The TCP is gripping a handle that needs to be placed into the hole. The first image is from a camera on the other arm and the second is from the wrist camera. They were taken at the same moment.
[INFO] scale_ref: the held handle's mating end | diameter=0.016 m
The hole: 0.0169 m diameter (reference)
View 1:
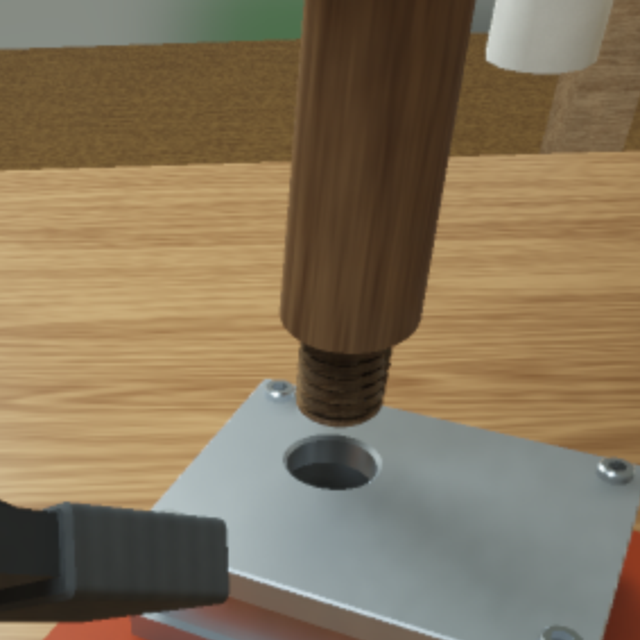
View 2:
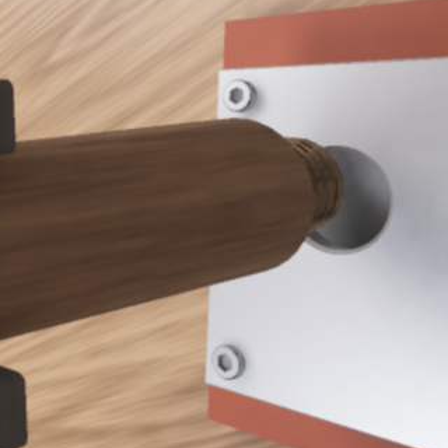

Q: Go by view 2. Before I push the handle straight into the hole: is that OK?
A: Not yet. Tilt the handle's tail end 7° toward the top of the picture, pivoting on its tip. Shift the handle 2 mm toward the bottom of the picture and 1 mm nearer to the camera. Then push it straight in.
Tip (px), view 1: (338, 401)
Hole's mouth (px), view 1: (332, 461)
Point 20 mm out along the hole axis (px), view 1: (346, 360)
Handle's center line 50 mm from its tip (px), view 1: (377, 90)
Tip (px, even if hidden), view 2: (296, 184)
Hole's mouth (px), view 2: (335, 199)
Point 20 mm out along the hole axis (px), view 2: (270, 197)
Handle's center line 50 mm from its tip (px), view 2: (90, 221)
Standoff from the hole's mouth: 11 mm
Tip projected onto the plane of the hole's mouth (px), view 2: (330, 185)
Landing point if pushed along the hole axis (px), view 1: (331, 453)
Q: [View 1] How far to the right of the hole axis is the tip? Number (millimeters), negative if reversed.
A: 0
